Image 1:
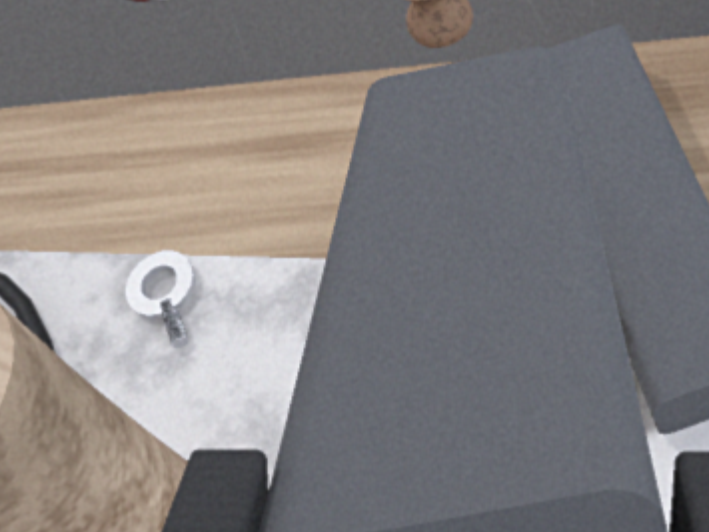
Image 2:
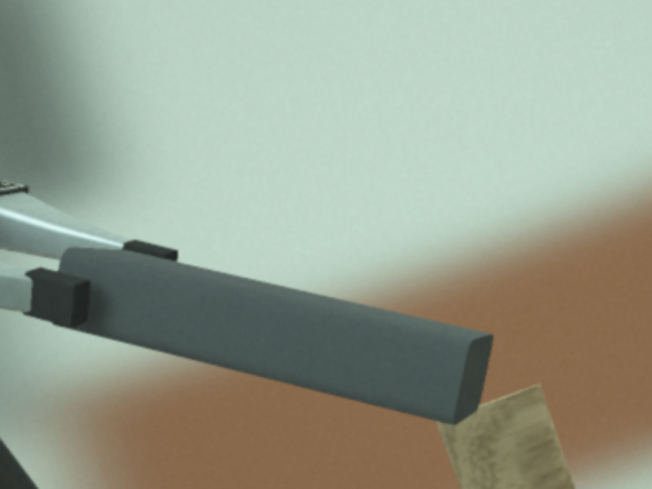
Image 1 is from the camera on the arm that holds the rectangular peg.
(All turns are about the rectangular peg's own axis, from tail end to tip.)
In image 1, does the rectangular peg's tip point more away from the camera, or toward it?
away
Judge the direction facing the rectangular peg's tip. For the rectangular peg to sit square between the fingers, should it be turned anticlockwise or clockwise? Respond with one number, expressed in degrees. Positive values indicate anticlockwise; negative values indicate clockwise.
13
